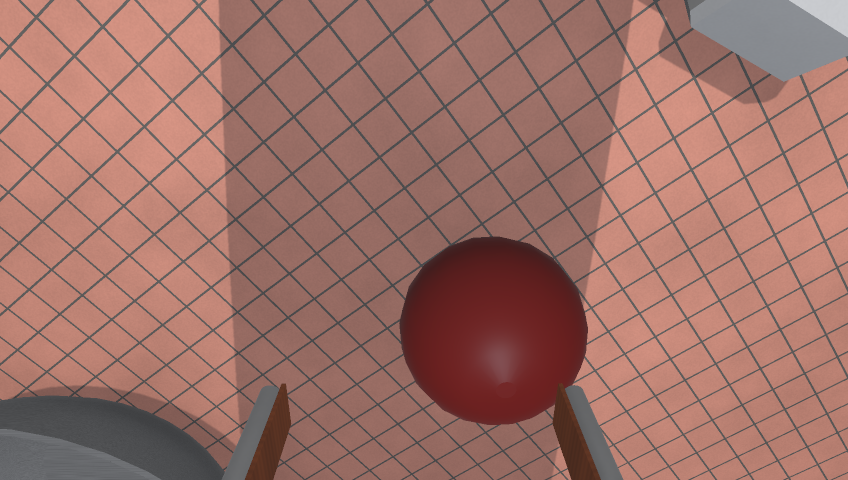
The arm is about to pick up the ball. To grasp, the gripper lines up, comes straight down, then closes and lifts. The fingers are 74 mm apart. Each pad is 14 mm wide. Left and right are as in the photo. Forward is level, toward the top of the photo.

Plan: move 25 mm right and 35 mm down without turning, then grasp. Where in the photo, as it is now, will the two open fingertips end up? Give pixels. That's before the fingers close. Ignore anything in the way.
(387, 330) and (602, 330)

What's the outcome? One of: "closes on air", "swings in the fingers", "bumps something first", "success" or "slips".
success

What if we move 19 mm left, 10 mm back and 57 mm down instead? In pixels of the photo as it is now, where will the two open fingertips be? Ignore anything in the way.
(278, 321) and (467, 321)

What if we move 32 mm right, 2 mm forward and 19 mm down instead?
(406, 355) and (641, 355)

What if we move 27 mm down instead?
(308, 346) and (534, 346)

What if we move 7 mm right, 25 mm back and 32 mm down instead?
(338, 393) and (544, 393)

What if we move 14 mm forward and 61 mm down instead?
(323, 261) and (518, 262)

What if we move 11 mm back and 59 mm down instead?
(328, 319) and (515, 319)
